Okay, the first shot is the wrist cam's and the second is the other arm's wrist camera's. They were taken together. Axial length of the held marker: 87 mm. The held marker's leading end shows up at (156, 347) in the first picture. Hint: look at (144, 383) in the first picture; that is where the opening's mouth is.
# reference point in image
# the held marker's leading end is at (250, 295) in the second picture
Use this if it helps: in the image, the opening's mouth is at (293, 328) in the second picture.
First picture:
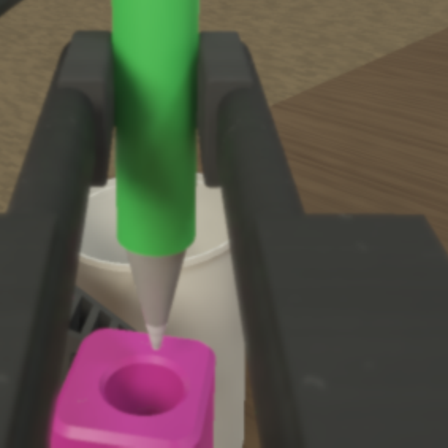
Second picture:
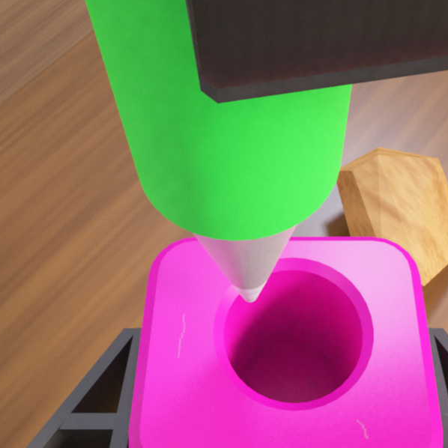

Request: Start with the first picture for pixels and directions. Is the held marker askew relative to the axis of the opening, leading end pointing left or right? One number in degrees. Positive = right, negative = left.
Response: 0
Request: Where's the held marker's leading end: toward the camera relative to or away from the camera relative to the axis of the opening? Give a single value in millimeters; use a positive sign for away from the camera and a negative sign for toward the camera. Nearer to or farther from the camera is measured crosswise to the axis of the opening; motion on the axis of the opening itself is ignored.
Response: 4
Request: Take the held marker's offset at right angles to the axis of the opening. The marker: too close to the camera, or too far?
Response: Too far
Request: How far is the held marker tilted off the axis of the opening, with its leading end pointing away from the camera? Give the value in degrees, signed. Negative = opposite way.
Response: 0
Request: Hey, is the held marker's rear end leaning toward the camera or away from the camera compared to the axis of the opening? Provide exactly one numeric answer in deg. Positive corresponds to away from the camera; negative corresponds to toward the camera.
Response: 0
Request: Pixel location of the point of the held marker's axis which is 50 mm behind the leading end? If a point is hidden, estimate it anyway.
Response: (155, 119)
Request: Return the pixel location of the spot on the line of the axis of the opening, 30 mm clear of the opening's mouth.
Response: (144, 252)
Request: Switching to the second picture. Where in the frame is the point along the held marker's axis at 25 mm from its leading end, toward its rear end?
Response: (239, 157)
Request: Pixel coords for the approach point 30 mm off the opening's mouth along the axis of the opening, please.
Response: (302, 176)
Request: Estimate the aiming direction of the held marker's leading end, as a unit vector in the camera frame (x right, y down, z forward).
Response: [0.00, 0.58, 0.82]
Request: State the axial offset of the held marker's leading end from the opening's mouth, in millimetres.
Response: 6 mm
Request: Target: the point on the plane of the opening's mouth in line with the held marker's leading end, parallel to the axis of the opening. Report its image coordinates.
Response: (251, 316)
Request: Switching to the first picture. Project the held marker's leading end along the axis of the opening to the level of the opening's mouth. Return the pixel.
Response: (156, 369)
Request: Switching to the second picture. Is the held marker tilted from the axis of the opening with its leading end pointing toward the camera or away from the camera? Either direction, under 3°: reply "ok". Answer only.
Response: ok
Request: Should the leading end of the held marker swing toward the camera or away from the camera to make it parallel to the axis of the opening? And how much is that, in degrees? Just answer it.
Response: 0°
